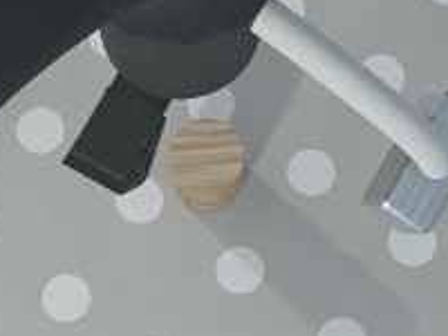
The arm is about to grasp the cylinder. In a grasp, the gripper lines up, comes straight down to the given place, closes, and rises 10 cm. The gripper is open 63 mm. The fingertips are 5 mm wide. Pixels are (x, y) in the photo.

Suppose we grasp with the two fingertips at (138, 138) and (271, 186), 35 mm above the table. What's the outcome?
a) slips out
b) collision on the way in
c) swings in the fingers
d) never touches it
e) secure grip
e
